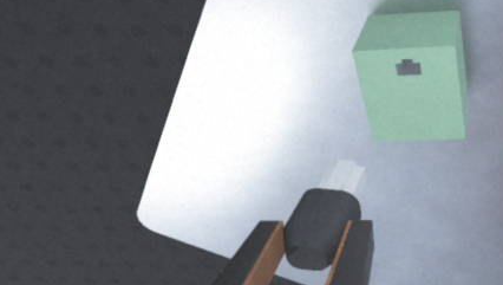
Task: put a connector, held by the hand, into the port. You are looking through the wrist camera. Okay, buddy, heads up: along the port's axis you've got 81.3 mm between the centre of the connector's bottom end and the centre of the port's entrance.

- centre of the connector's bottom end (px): (349, 172)
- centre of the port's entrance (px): (408, 69)
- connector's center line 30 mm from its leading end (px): (312, 245)
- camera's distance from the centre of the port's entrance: 24.0 cm
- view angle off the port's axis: 34 degrees
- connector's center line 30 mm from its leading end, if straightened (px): (322, 251)
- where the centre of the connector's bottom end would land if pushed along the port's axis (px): (391, 47)
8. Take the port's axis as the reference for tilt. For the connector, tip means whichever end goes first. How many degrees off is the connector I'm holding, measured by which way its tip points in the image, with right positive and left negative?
6°
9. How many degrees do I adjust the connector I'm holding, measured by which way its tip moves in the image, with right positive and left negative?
-6°
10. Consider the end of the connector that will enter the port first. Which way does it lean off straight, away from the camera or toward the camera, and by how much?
Away from the camera, 2°
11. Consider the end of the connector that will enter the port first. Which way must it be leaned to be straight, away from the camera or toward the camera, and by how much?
Toward the camera, 2°
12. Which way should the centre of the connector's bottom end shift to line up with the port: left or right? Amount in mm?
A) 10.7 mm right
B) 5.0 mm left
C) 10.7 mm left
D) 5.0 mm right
A
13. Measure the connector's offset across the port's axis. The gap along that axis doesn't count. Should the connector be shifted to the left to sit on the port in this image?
No
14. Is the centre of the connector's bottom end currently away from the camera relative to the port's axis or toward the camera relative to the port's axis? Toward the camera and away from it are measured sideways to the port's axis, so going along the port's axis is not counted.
toward
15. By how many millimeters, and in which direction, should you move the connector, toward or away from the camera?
9.0 mm away from the camera
